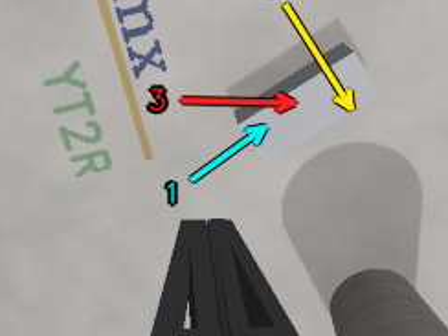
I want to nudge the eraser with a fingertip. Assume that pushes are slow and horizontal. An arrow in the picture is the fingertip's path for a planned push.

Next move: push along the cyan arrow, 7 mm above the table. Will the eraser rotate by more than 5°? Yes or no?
No
